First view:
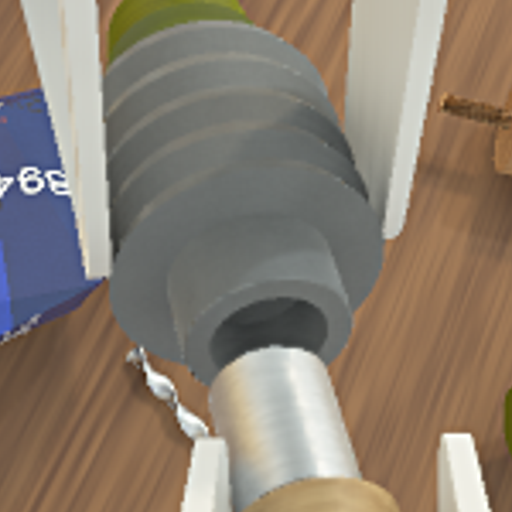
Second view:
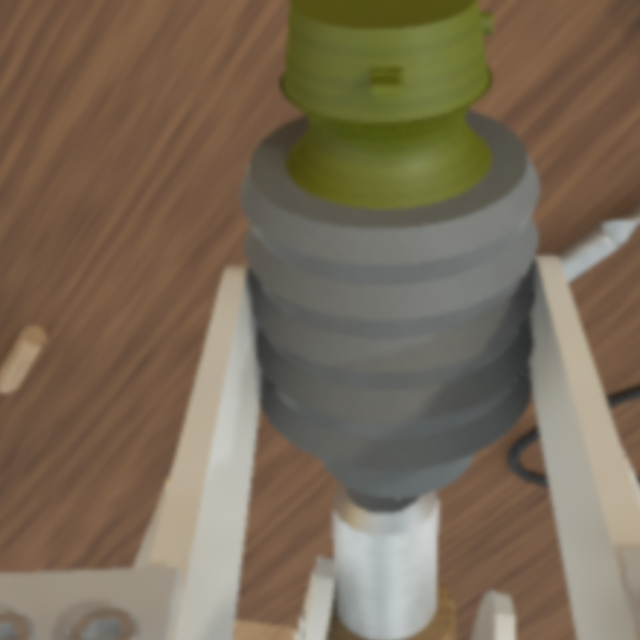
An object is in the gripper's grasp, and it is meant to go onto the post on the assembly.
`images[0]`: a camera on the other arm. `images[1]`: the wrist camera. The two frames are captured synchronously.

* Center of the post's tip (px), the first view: (265, 377)
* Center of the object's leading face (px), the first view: (269, 339)
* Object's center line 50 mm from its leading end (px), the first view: (195, 94)
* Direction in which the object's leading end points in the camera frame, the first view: [0.26, 0.71, -0.66]
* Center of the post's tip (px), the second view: (384, 486)
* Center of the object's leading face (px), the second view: (397, 442)
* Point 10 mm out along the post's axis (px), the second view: (383, 429)
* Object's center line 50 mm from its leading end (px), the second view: (387, 120)
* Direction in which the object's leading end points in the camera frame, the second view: [0.02, 0.90, 0.43]
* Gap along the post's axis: 7.0 mm
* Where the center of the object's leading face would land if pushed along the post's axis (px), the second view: (398, 482)
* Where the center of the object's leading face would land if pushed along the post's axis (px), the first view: (281, 380)
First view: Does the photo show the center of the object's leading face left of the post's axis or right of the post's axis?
Right
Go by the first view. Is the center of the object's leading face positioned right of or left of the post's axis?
Right
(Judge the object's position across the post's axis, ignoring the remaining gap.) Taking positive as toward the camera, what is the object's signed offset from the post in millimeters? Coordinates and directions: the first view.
-1.3 mm
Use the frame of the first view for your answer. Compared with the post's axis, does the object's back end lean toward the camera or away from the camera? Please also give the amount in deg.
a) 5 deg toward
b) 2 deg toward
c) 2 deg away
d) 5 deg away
b
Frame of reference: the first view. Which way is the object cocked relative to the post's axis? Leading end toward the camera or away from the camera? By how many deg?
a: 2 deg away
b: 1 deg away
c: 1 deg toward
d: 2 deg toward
a
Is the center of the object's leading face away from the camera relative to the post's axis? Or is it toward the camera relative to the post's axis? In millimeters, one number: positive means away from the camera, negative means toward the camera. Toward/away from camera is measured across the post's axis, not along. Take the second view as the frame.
0.9
